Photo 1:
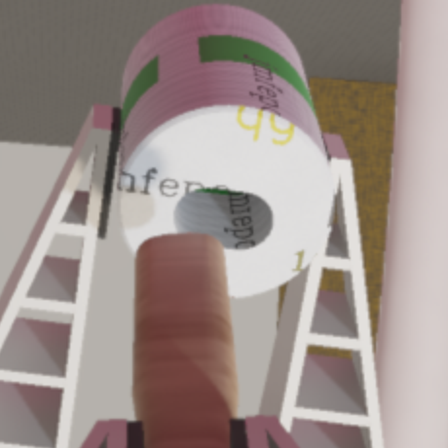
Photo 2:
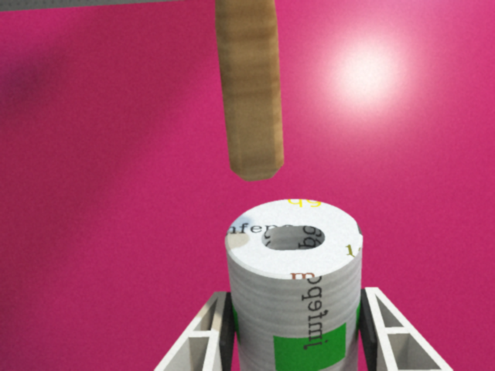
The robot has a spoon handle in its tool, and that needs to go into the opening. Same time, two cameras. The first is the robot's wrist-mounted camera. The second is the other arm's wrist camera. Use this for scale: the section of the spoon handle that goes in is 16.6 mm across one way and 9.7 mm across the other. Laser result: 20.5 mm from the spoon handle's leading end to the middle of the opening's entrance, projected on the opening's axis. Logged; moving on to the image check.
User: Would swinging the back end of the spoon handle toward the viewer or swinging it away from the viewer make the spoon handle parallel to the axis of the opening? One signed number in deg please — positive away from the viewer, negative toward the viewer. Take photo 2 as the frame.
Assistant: 0

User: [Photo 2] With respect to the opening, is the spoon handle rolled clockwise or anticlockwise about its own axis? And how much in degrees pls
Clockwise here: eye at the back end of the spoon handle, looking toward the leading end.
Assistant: 11 degrees anticlockwise

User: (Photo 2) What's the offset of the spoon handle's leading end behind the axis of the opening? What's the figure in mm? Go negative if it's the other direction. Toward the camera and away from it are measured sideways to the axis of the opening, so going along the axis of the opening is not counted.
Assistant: 4.4

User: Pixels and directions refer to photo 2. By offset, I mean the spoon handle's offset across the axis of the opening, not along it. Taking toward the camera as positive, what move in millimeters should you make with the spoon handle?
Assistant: 4.4 mm
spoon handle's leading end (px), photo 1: (179, 246)
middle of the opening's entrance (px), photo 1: (223, 219)
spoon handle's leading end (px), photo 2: (257, 175)
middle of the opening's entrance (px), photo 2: (292, 237)
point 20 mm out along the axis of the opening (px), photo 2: (290, 182)
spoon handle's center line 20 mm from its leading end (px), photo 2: (253, 114)
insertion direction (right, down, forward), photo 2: [0.08, 0.87, 0.48]
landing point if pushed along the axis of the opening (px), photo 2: (262, 231)
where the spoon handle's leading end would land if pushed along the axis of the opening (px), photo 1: (177, 195)
